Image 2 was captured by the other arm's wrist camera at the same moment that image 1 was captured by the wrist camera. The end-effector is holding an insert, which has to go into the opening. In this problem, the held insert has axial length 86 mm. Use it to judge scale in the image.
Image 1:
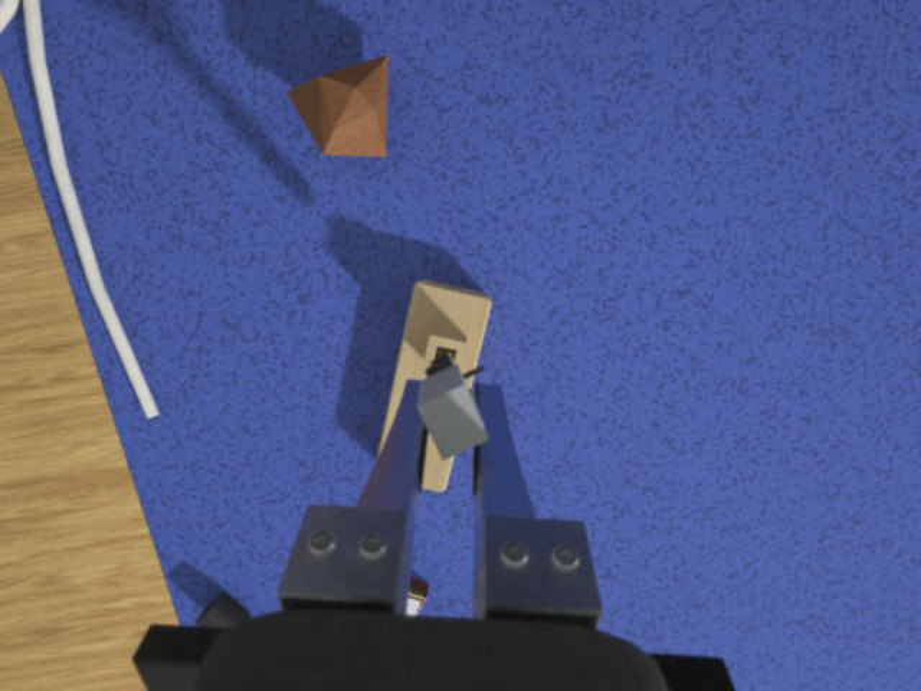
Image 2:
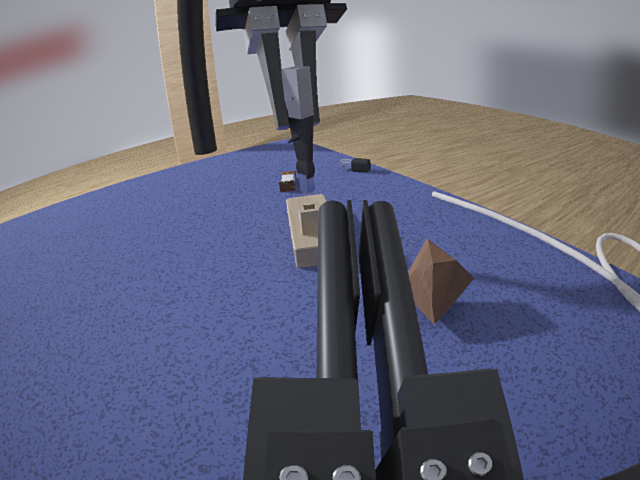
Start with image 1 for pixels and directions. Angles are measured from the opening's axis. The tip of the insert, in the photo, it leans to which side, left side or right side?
left
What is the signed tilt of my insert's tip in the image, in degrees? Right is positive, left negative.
-2°
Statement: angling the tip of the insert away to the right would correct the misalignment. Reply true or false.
true
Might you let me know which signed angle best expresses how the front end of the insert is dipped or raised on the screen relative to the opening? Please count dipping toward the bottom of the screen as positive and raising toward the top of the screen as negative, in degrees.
+5°
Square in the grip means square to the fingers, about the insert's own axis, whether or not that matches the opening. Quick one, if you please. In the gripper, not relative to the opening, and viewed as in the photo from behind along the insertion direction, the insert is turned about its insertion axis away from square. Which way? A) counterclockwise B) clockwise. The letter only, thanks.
A
